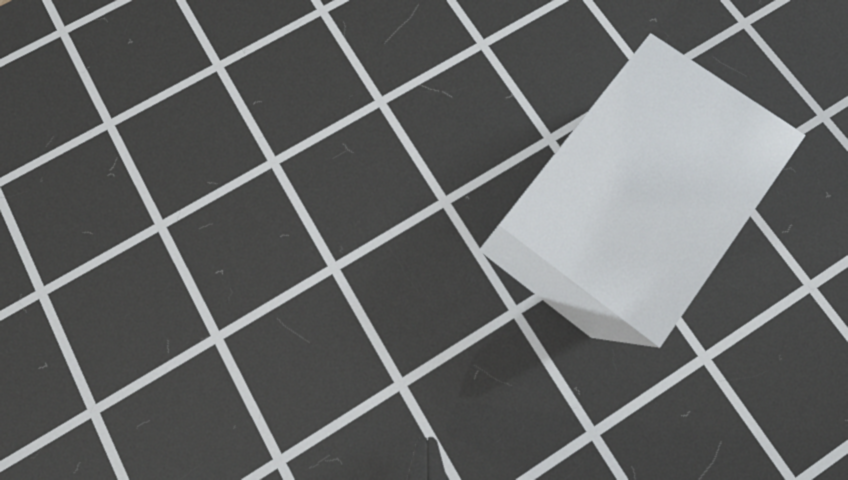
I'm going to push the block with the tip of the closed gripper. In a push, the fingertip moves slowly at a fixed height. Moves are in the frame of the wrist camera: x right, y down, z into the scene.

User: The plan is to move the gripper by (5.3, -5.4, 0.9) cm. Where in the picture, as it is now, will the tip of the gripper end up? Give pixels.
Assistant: (607, 243)

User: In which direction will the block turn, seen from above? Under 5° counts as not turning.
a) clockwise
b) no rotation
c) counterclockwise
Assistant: c
